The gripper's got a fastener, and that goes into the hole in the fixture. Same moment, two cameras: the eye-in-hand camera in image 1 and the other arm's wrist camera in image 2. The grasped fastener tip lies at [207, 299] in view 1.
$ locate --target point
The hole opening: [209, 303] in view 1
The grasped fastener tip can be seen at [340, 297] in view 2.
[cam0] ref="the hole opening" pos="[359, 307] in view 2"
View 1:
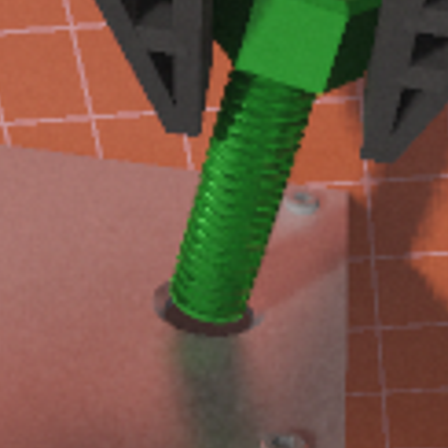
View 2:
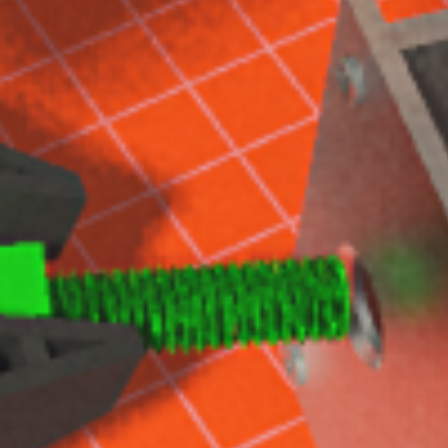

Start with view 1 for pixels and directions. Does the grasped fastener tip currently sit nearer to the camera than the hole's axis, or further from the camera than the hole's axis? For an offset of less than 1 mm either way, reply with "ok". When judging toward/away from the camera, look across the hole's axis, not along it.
nearer

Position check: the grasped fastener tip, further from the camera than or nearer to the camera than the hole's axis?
nearer

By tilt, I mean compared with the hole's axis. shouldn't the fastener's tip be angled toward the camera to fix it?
yes

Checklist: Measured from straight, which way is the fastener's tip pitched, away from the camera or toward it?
The tip is pitched 3° away from the camera.

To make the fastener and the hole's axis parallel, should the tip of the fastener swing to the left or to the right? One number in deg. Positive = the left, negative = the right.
-10
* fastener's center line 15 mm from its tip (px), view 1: [247, 168]
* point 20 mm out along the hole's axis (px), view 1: [224, 116]
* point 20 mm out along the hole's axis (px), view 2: [145, 361]
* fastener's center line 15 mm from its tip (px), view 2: [172, 309]
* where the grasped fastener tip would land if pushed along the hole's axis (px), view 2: [363, 292]
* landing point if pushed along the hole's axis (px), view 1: [206, 318]

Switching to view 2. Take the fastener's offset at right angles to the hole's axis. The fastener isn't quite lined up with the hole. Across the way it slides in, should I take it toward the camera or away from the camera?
away

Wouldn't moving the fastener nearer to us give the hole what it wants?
No
